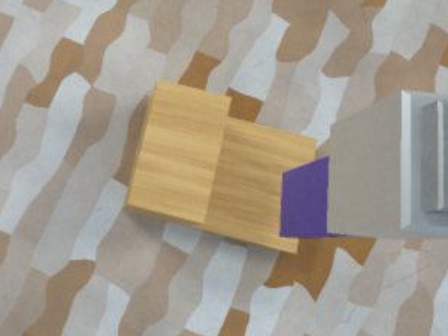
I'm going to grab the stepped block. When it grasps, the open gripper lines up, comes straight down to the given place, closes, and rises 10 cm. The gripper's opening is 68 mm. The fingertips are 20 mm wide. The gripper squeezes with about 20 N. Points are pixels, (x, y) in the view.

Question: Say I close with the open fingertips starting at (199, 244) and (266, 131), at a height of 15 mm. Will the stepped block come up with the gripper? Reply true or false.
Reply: false
